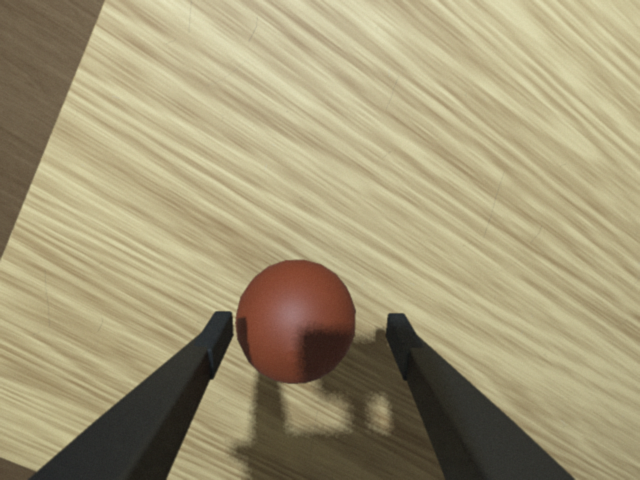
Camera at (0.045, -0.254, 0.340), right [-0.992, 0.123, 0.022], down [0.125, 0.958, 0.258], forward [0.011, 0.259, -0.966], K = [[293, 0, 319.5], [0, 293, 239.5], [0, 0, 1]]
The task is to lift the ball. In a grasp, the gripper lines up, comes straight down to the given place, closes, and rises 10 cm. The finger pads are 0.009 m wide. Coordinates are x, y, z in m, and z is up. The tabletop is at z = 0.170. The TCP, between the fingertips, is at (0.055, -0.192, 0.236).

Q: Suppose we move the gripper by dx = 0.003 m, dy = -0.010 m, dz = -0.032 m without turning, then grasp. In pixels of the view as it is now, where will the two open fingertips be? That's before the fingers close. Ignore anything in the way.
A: (240, 273) and (363, 274)

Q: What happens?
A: It slips out as the fingers close.
